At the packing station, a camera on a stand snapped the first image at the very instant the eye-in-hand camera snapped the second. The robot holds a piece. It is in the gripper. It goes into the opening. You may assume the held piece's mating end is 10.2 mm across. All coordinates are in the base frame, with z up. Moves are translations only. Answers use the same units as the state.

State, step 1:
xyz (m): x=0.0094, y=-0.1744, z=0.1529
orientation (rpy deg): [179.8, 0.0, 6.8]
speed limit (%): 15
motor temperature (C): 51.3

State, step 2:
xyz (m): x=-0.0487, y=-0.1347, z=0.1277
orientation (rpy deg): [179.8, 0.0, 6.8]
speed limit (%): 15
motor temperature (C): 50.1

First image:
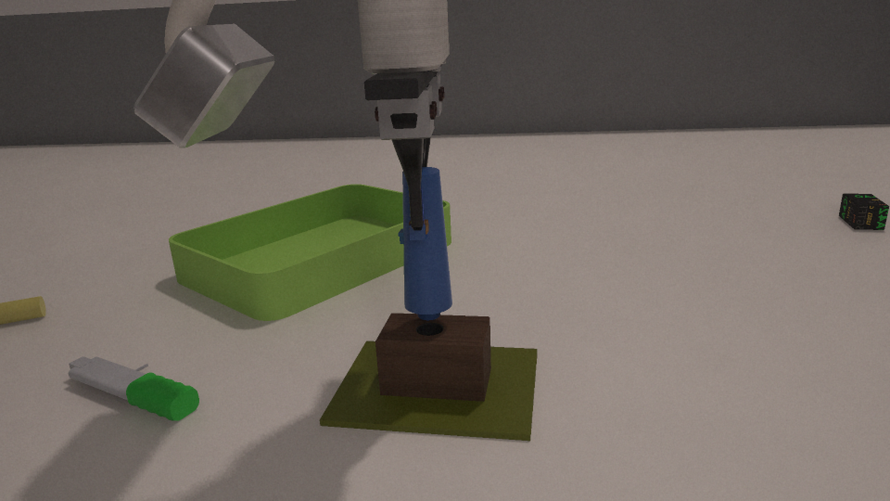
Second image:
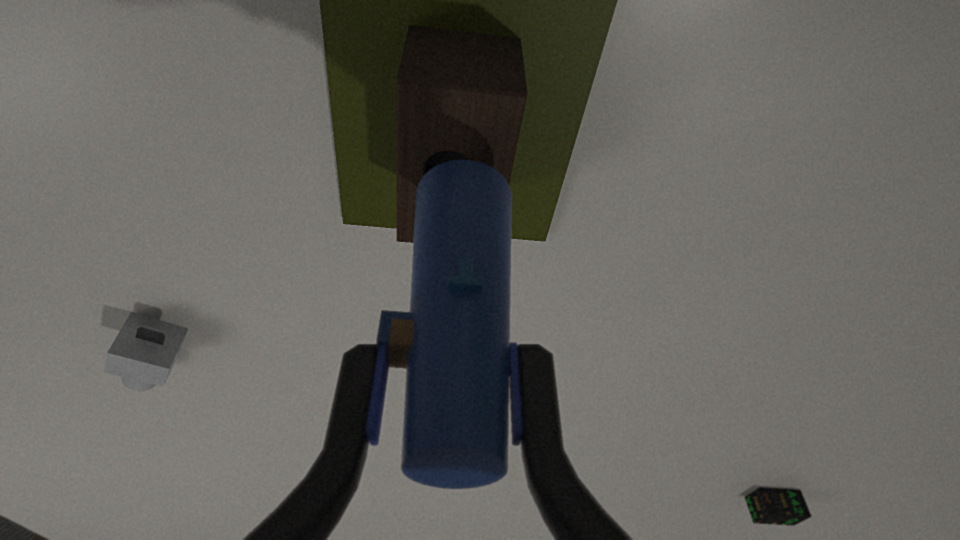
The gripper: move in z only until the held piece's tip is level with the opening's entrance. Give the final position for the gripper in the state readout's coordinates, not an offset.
x=-0.0487, y=-0.1347, z=0.1229

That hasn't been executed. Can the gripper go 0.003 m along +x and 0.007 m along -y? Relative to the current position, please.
x=0.0030, y=-0.0070, z=0.0000

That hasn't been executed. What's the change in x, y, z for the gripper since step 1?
x=-0.0581, y=0.0397, z=-0.0252
